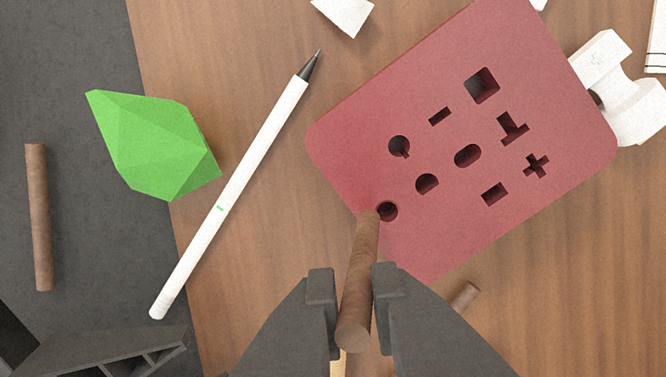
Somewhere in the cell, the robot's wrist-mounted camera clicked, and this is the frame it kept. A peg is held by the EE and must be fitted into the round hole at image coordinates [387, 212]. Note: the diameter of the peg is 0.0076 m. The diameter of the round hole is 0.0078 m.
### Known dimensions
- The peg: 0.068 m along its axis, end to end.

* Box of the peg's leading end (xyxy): [358, 208, 380, 229]
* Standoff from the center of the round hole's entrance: 9.5 mm
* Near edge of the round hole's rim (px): (385, 202)
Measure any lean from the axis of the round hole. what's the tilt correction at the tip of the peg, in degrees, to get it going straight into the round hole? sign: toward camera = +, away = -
-4.4°
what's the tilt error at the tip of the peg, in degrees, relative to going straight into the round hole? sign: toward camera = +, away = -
+4.4°
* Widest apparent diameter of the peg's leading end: 22 px
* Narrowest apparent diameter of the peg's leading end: 20 px
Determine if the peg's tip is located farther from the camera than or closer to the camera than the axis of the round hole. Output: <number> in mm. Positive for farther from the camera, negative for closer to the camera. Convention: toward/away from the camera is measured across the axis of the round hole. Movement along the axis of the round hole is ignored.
-1.9
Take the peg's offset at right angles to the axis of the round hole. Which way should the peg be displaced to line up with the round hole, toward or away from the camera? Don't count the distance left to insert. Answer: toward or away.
away
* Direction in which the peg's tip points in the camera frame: [0.12, -0.31, 0.94]
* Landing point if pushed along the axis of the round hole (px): (368, 212)
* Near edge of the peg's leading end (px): (366, 209)
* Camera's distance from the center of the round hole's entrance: 17.6 cm
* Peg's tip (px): (369, 219)
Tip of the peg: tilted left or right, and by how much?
Right by 7.0°
